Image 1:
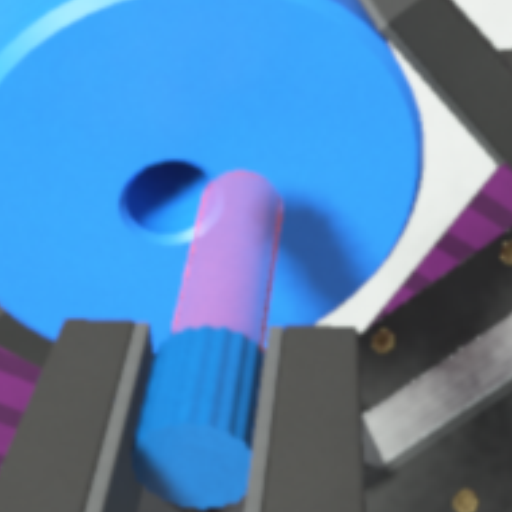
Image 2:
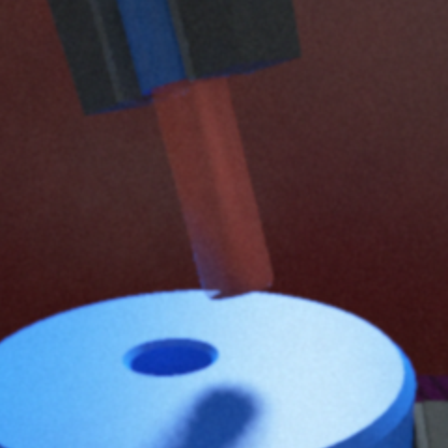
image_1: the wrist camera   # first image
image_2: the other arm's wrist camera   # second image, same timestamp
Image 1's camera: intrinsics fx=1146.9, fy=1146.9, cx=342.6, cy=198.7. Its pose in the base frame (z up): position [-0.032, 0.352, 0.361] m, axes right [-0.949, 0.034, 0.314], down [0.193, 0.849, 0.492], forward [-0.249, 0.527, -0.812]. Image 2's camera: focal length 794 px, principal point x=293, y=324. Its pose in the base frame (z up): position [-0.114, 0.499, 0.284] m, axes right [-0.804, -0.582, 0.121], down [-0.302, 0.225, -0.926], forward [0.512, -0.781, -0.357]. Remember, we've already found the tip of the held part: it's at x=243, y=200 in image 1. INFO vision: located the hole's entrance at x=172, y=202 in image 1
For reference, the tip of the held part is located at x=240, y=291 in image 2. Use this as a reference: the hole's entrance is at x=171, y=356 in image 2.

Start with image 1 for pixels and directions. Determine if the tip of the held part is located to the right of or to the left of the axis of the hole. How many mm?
Right, 8.3 mm

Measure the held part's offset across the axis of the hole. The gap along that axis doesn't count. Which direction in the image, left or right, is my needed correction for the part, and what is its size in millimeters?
Left, 8.3 mm

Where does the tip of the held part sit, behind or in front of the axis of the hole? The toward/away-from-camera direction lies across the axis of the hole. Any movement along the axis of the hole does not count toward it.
In front

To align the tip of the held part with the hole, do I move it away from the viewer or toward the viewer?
Away
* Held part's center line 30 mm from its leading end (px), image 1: x=208, y=393
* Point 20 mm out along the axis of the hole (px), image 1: x=192, y=308
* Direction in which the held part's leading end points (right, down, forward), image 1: [0.04, -0.60, 0.80]
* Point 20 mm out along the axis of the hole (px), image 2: x=161, y=210
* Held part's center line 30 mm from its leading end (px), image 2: x=180, y=55
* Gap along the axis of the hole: 9.3 mm
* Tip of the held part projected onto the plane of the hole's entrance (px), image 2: x=242, y=356
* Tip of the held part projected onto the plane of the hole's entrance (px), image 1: x=231, y=156

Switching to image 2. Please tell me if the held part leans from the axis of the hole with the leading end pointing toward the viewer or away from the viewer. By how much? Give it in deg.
Toward, 10 degrees

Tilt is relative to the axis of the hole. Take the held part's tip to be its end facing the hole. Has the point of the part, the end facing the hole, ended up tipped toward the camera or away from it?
Toward the camera
